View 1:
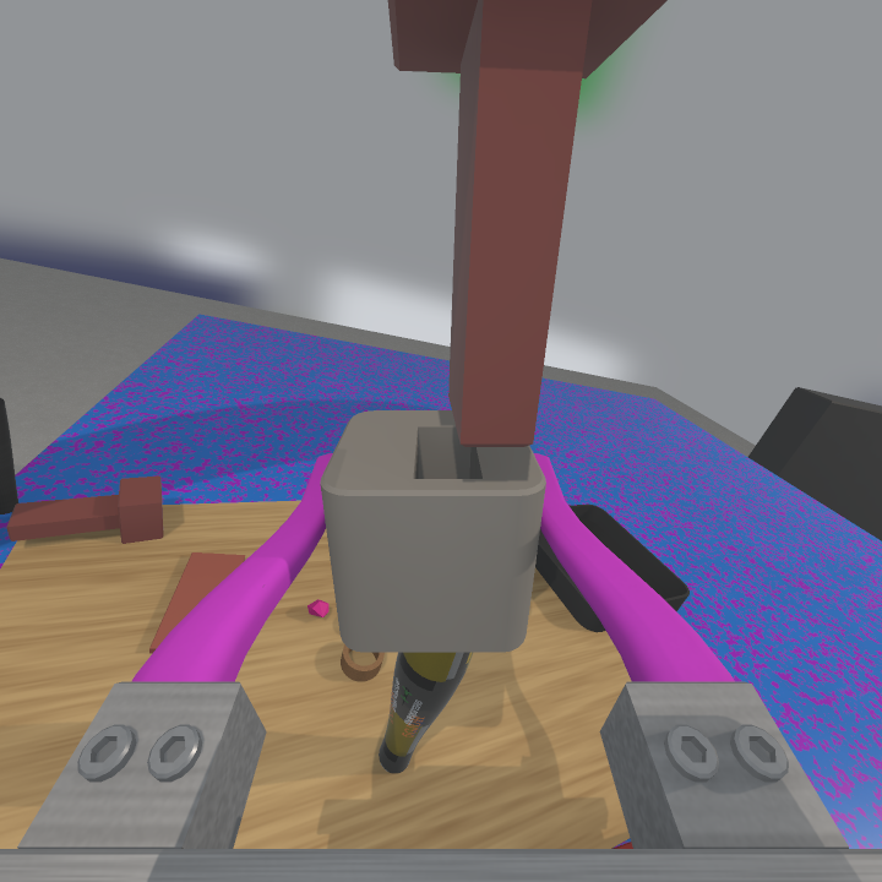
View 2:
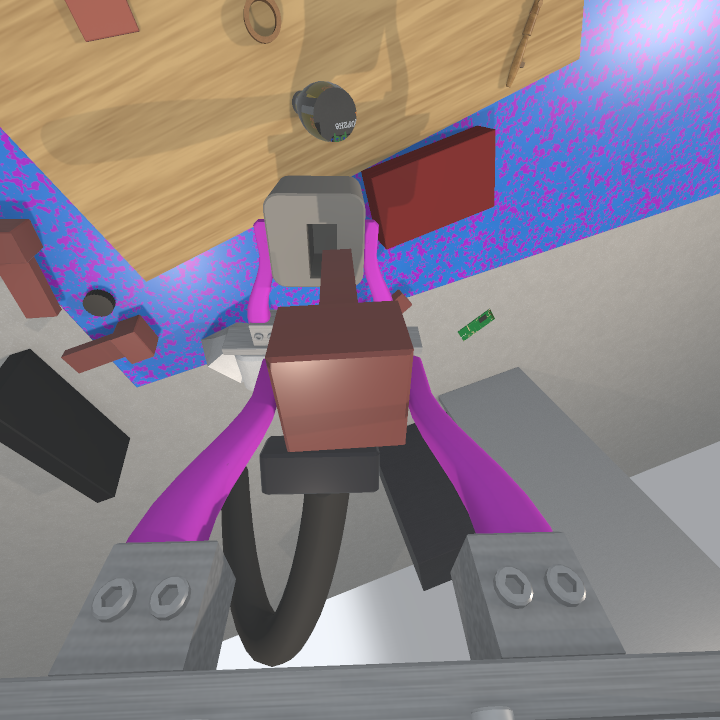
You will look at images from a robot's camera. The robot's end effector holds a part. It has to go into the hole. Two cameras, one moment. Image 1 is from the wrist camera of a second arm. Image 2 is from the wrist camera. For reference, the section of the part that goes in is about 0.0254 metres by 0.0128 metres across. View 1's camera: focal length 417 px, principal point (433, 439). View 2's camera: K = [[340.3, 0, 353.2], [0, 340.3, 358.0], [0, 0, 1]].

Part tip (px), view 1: (484, 421)
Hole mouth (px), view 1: (446, 449)
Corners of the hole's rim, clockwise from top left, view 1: (417, 426), (471, 426), (482, 478), (413, 478)
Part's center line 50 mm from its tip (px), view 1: (508, 117)
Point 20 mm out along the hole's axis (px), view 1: (447, 363)
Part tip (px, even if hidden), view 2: (338, 275)
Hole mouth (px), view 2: (322, 252)
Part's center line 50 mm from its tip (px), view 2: (340, 333)
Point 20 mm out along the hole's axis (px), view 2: (320, 269)
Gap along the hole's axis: 10 mm
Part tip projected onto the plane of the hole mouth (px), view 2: (338, 267)
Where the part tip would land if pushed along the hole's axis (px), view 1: (482, 464)

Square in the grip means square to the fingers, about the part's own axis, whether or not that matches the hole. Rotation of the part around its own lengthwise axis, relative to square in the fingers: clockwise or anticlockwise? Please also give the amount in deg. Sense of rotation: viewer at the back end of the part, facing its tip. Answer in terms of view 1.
Anticlockwise, 3 degrees

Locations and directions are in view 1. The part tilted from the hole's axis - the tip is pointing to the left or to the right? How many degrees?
Left, 1 degree

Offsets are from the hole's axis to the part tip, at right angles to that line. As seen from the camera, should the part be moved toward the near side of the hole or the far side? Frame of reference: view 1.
far

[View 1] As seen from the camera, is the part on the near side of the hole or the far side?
near

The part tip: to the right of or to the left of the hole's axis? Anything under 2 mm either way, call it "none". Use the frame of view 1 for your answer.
Right

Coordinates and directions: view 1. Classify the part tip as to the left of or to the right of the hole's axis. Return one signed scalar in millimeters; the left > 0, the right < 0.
-8
